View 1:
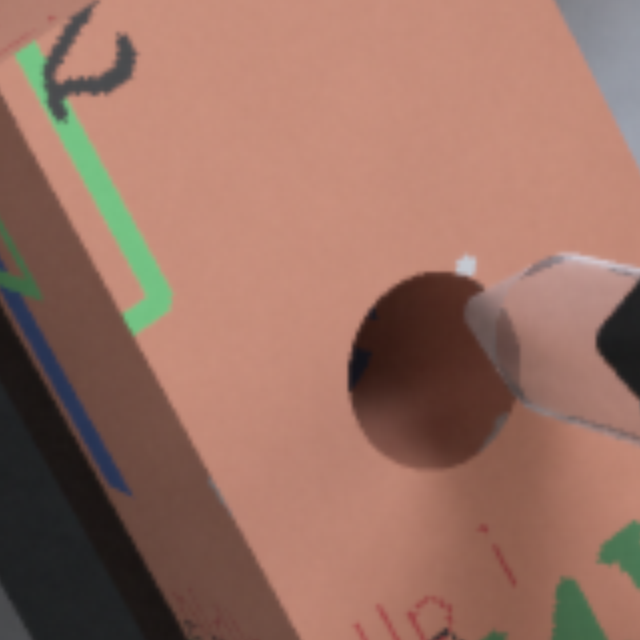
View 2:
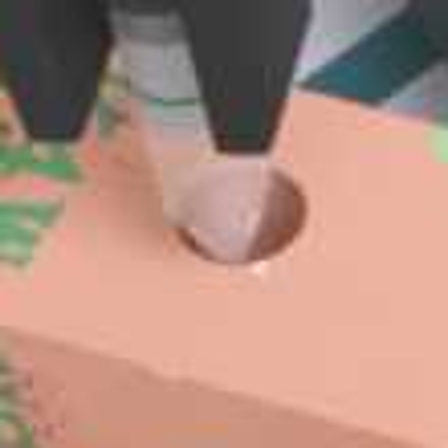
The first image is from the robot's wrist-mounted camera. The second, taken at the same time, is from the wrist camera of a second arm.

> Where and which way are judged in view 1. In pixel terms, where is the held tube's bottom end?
(481, 312)
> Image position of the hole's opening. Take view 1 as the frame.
(435, 371)
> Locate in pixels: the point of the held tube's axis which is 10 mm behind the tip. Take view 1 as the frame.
(590, 342)
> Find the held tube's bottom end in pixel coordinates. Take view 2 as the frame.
(233, 252)
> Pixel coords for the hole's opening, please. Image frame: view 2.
(242, 215)
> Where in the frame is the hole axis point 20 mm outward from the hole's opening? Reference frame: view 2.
(199, 51)
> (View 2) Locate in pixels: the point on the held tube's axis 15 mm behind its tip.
(201, 132)
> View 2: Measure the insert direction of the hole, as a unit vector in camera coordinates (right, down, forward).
[0.04, 0.61, 0.79]
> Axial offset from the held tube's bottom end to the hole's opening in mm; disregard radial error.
0 mm
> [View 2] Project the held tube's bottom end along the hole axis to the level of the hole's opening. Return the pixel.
(234, 253)
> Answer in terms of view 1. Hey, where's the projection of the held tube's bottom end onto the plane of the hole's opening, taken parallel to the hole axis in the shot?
(479, 312)
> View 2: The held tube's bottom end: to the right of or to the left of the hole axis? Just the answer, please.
left
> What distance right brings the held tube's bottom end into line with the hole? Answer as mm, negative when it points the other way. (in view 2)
2
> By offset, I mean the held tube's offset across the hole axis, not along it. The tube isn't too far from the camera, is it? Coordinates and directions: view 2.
No, it isn't.
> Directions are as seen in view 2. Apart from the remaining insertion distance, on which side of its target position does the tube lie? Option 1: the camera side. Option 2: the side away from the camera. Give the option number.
1
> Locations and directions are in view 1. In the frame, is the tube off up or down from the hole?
up
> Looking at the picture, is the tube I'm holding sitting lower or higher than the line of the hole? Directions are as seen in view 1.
higher
